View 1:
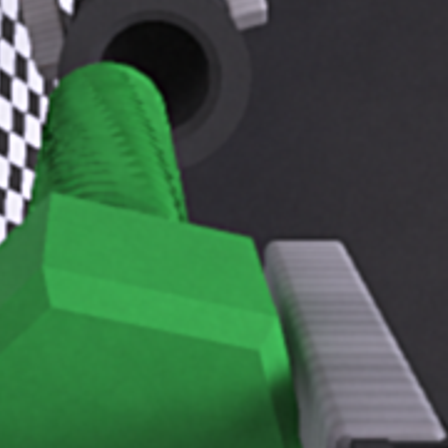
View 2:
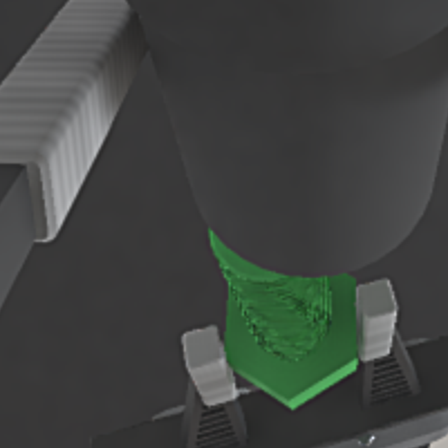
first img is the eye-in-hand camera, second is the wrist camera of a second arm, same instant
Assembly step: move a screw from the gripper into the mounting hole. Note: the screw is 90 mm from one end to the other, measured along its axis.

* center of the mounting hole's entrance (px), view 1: [154, 79]
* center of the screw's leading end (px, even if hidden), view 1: [105, 120]
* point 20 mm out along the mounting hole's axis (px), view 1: [155, 102]
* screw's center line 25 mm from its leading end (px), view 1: [106, 176]
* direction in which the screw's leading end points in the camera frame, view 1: [-0.07, -0.43, 0.90]
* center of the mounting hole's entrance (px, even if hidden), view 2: [312, 155]
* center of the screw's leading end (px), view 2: [265, 221]
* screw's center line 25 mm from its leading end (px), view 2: [276, 262]
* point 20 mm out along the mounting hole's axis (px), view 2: [315, 210]
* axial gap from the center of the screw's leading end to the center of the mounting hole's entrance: 24.3 mm
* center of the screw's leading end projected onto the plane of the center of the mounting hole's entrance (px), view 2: [254, 155]
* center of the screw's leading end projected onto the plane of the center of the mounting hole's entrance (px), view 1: [109, 90]
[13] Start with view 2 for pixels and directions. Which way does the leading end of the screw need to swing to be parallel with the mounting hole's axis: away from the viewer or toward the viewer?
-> away
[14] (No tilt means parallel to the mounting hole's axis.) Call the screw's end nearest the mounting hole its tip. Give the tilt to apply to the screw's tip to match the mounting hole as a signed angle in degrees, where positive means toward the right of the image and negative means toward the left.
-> +2°
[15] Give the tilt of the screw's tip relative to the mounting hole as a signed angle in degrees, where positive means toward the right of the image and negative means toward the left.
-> -2°
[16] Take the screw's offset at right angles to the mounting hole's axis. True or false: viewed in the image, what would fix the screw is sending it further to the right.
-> True
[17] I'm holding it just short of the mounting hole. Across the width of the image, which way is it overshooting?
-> To the left.
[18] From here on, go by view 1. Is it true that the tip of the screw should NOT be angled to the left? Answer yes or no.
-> yes
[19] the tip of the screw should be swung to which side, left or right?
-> right
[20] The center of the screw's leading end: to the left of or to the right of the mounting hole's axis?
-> left
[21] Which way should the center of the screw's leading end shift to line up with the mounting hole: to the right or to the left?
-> right
